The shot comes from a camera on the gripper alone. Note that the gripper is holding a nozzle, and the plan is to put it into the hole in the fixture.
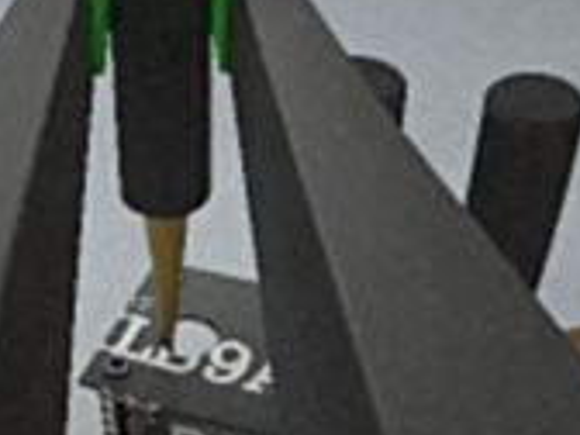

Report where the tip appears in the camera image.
[170, 336]

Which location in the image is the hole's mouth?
[187, 335]

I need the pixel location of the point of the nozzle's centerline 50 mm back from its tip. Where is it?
[163, 136]

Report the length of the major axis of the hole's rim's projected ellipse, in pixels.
59 px

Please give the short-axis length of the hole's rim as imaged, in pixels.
41 px

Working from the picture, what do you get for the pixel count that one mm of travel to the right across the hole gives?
5.1

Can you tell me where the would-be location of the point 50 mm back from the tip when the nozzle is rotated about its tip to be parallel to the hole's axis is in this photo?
[164, 138]

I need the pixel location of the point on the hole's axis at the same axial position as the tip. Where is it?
[187, 330]

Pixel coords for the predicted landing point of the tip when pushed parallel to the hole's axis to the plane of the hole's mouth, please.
[170, 341]

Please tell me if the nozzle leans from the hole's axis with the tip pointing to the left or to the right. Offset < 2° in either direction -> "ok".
ok
